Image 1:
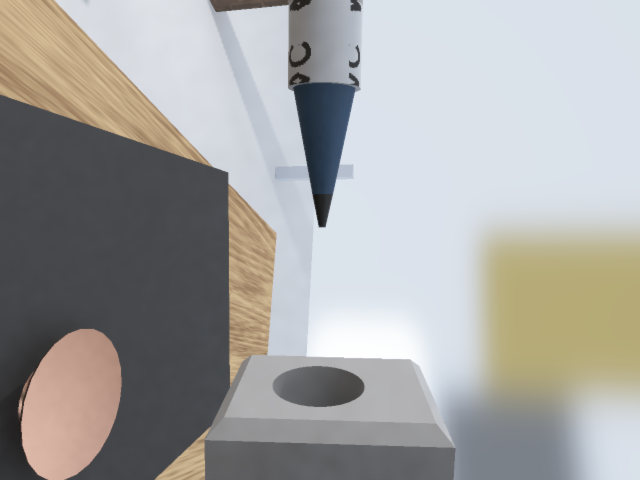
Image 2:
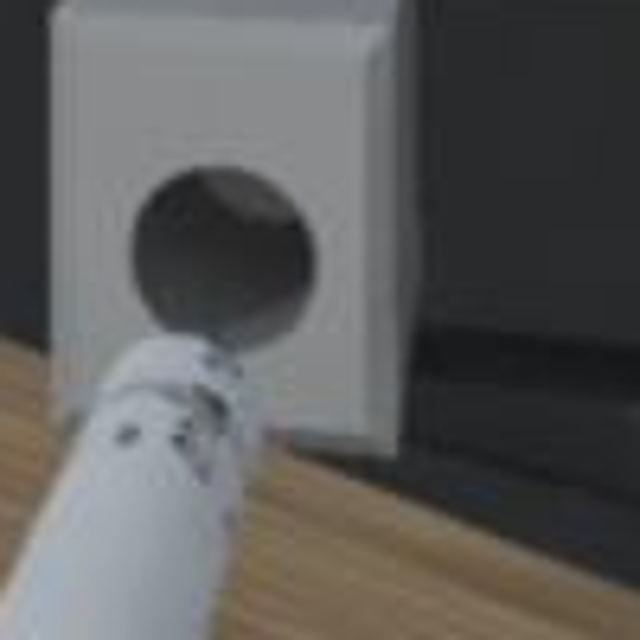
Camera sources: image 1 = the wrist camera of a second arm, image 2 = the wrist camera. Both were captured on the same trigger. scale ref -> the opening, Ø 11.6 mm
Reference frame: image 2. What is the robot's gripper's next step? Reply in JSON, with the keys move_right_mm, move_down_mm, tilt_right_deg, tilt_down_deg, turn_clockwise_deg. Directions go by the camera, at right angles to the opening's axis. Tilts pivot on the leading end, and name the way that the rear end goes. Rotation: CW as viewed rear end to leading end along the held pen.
{"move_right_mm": -1.1, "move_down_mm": 0.1, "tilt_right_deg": 0, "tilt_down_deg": 0, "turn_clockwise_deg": 0}

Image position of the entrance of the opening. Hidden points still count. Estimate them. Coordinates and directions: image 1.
(318, 384)

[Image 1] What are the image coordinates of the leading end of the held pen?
(322, 227)

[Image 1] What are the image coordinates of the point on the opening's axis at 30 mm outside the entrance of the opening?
(322, 142)

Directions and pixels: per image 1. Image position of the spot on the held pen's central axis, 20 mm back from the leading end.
(324, 50)

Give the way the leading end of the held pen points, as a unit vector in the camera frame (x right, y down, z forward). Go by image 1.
[-0.02, 0.99, 0.14]

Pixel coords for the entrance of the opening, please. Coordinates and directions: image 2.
(222, 259)

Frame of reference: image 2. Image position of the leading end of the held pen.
(210, 339)

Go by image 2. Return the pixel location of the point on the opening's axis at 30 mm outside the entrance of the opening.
(171, 387)

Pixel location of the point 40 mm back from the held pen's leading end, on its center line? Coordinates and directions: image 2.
(122, 570)

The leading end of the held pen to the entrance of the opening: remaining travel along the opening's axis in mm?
20 mm

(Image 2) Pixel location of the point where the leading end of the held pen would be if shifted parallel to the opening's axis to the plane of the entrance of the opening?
(240, 258)

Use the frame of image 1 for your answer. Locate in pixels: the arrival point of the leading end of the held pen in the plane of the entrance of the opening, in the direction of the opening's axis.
(319, 388)

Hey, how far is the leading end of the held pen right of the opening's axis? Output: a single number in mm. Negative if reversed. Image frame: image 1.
0

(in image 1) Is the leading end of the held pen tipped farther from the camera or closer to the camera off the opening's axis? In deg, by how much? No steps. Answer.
0°
